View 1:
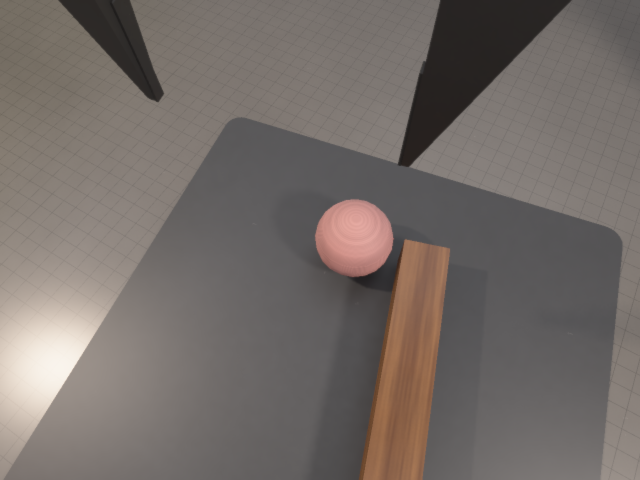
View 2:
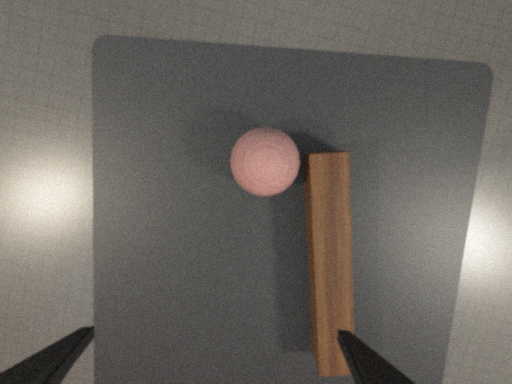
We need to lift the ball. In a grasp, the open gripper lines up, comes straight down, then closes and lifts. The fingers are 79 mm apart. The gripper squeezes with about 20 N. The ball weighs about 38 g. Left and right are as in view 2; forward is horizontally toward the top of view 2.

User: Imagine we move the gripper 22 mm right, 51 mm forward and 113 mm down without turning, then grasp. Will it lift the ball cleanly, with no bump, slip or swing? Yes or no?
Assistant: No

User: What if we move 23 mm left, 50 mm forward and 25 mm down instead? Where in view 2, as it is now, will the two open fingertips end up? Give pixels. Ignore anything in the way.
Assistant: [52, 171] and [265, 175]

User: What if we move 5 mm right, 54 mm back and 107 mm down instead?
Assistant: [180, 316] and [301, 317]

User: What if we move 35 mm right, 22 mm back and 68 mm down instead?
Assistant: [221, 298] and [370, 300]

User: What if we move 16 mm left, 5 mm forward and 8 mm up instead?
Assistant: [27, 332] and [290, 335]

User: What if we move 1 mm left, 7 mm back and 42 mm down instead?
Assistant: [134, 293] and [310, 296]

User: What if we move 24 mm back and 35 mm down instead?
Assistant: [134, 337] and [315, 340]

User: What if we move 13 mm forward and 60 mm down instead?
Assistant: [147, 238] and [308, 241]
